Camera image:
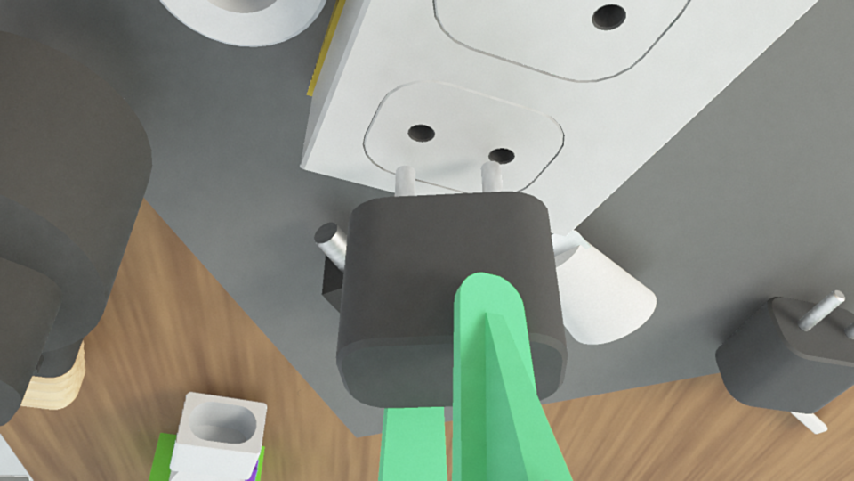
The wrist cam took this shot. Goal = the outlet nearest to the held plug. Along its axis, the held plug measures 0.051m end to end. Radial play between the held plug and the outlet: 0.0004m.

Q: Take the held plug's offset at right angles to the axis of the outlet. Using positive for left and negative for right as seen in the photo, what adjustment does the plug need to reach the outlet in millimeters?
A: -3 mm
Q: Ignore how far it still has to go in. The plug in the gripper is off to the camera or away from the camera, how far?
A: Away from the camera, 5 mm.
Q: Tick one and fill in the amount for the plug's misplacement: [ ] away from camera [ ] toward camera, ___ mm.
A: Away from camera, 5 mm
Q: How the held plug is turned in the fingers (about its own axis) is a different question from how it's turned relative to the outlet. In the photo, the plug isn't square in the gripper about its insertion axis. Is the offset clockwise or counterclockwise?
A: Counterclockwise
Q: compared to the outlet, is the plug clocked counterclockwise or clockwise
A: counterclockwise
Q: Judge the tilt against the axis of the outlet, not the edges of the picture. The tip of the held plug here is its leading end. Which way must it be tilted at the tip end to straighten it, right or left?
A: right
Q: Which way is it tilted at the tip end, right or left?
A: left
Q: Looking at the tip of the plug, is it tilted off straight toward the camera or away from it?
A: Away
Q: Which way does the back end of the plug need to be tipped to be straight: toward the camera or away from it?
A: The back end needs to be tipped away from the camera.
